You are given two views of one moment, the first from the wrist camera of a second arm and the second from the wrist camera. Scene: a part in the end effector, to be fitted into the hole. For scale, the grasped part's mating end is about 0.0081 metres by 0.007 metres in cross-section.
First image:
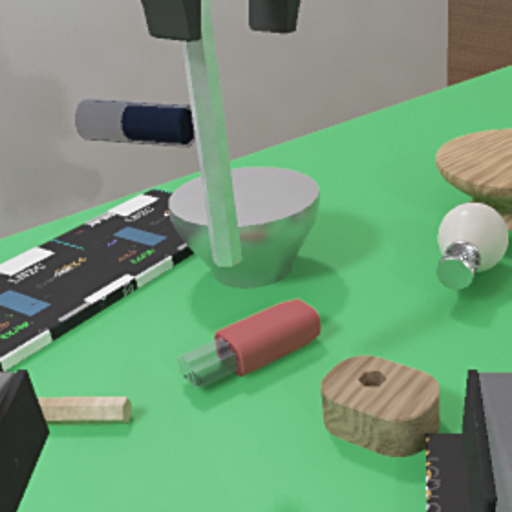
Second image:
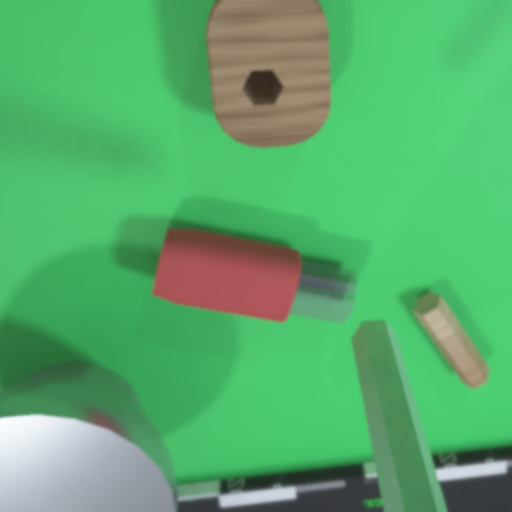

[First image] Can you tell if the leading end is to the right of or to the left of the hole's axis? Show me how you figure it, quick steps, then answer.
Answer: Leading end at (227, 261), hole at (372, 378)
Gap along the axis ≈ 38.5 mm
Pushed straight in, it lands at (243, 374)
Its miss has a component of 128.3 px to the left
Scale that way ≈ 3.38 px/mm
Offset = 128.3 / 3.38 = 38.0 mm
Answer: Left
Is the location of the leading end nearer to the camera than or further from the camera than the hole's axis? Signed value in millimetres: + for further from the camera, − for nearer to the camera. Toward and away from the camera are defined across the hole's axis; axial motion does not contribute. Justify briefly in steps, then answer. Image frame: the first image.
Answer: The first image: leading end at (227, 261), hole at (372, 378)
The second image: leading end at (373, 335), hole at (262, 88)
Let g be the gap along the axis, d the offset away from the first image's camera, and s the offset to the right in the first image
s ≈ -38.0 mm
In the first image it looks 33.6 mm out along the axis: 0.8 g + 0.59 d + 0.06 s = 33.6
In the second image it looks 18.8 mm across the axis (right is positive): -0.75 d - 0.66 s = 18.8
Solving: g = 38.7 mm, d = 8.4 mm
Answer: 8.4
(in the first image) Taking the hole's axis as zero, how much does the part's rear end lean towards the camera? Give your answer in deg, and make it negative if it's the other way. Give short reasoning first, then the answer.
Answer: If it were straight, the part would be seen about 63° from end-on
It's seen about 63° from end-on
Its rear end leans 63 - 63 = 0°
Answer: 0
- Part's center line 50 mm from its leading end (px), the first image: (203, 84)
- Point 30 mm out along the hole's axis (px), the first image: (368, 290)
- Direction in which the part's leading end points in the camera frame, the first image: [0.04, 0.88, 0.47]
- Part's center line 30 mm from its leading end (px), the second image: (405, 470)
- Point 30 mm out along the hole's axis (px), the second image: (263, 141)
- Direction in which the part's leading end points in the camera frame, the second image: [-0.10, -0.38, 0.92]
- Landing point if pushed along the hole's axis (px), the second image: (347, 229)
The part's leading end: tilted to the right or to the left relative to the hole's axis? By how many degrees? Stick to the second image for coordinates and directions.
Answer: 0°
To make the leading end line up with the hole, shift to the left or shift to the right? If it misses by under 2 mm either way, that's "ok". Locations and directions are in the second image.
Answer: Left
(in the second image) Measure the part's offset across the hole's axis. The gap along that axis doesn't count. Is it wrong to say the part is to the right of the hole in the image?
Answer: No
